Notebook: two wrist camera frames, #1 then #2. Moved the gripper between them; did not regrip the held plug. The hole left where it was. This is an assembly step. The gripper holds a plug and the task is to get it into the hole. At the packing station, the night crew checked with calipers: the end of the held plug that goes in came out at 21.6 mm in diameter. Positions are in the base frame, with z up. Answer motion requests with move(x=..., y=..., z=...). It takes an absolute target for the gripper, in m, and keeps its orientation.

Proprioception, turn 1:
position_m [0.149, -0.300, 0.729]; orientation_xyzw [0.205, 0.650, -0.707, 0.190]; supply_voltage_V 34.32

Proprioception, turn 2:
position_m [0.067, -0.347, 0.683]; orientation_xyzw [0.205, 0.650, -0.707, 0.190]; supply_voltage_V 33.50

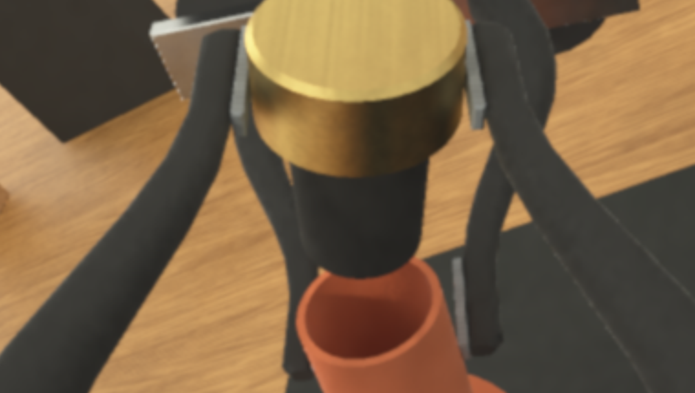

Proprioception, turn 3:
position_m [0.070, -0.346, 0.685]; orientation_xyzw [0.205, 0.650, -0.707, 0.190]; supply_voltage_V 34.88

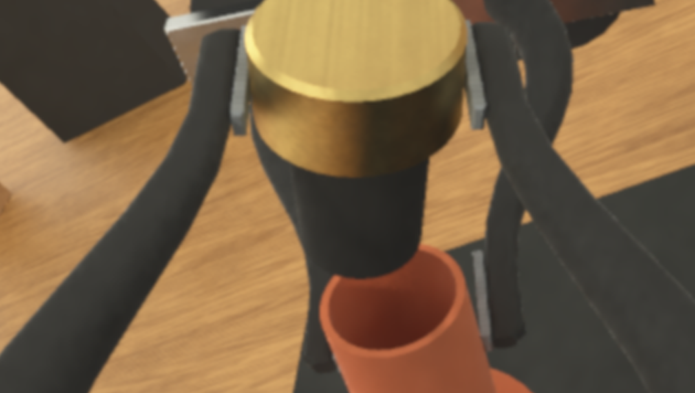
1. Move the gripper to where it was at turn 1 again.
move(x=0.149, y=-0.300, z=0.729)

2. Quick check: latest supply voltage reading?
34.88 V
